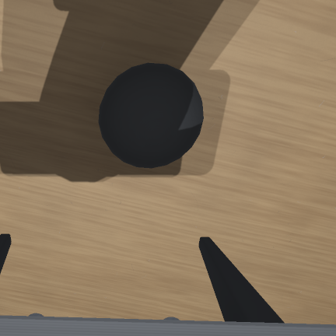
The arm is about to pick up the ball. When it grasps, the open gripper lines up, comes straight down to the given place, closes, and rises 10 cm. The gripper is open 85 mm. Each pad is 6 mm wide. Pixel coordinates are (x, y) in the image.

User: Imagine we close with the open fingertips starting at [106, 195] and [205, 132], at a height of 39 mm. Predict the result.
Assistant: A finger catches its edge, and pushes it aside.
